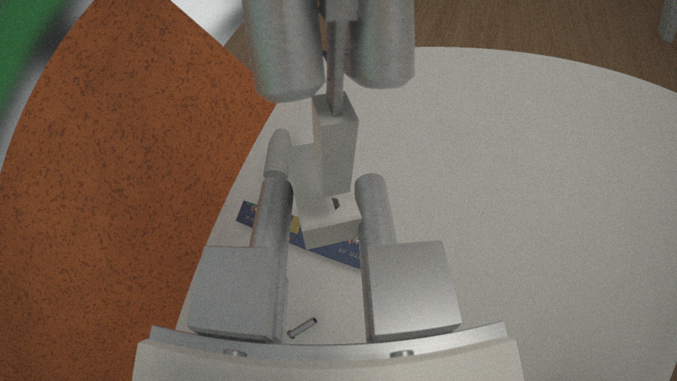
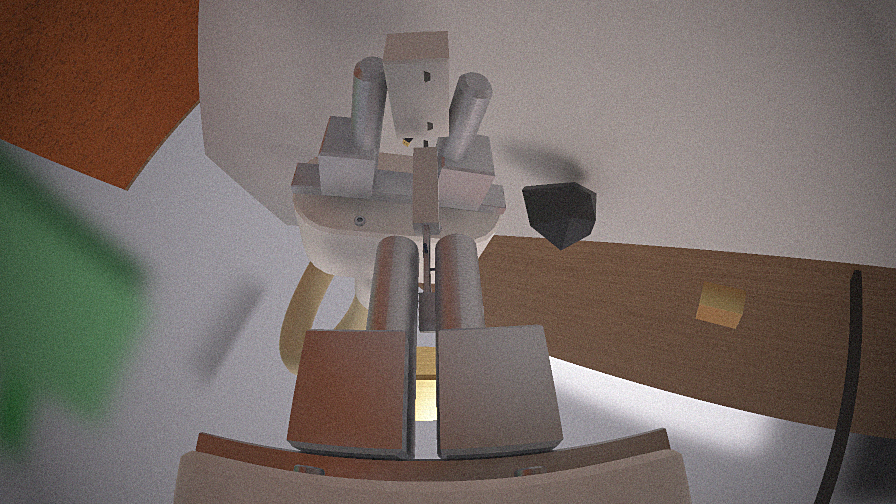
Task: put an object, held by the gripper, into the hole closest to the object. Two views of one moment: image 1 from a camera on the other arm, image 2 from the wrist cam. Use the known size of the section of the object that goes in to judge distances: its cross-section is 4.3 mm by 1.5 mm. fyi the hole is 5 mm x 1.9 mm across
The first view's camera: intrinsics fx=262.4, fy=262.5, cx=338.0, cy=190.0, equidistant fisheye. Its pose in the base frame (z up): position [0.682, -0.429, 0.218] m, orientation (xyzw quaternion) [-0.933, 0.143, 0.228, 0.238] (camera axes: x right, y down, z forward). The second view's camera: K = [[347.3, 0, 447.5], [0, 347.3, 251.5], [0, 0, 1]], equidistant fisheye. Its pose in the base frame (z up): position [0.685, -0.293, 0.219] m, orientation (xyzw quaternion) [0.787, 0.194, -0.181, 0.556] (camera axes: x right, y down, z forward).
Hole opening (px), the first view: (336, 202)
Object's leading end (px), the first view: (331, 190)
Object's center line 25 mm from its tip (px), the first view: (333, 129)
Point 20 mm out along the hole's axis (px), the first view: (337, 162)
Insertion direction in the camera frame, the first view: [-0.02, 0.57, 0.82]
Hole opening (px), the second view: (430, 126)
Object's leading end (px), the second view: (426, 143)
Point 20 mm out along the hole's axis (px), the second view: (430, 172)
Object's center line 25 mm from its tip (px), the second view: (426, 209)
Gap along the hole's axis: 7.7 mm
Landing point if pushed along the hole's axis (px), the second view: (426, 126)
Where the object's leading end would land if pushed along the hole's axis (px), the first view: (331, 204)
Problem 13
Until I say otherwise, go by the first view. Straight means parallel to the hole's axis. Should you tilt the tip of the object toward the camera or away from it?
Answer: toward
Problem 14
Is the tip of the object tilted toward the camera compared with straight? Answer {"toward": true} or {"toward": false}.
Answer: {"toward": false}
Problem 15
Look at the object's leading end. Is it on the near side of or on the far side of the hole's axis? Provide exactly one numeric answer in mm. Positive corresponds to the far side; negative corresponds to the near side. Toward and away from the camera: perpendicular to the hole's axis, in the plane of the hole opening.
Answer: -0.4
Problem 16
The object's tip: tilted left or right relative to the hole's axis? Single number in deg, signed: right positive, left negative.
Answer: -1
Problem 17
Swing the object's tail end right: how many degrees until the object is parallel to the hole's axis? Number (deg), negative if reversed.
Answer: -1
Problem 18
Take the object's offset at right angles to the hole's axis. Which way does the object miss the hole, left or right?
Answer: left
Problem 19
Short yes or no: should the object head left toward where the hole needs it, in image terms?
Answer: No
